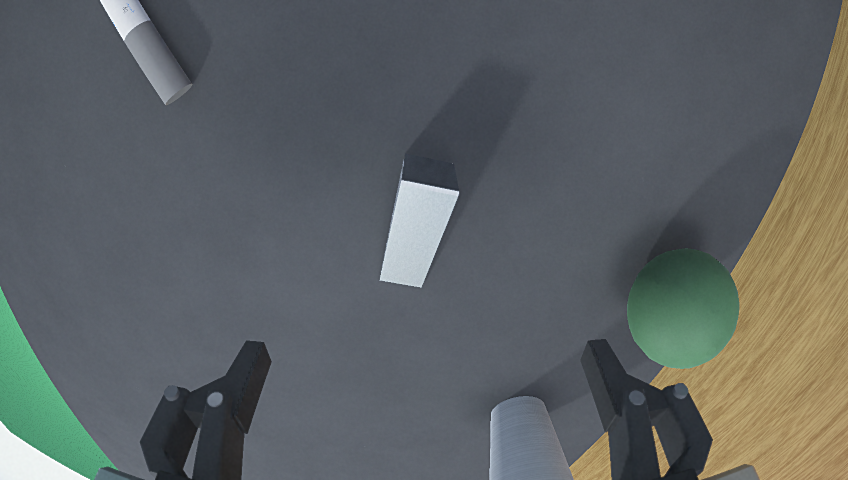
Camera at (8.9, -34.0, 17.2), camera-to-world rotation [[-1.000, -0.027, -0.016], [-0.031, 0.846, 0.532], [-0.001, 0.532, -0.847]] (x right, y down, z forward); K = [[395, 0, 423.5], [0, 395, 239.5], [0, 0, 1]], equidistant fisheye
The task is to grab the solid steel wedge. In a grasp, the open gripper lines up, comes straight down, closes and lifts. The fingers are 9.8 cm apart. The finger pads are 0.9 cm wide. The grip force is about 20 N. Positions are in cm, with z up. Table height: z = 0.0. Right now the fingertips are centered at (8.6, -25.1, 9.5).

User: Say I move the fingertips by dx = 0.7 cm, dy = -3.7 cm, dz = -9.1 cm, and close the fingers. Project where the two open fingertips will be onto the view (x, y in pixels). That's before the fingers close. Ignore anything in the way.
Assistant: (304, 139) and (521, 137)

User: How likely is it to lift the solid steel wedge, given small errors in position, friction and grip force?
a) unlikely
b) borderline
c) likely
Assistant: a
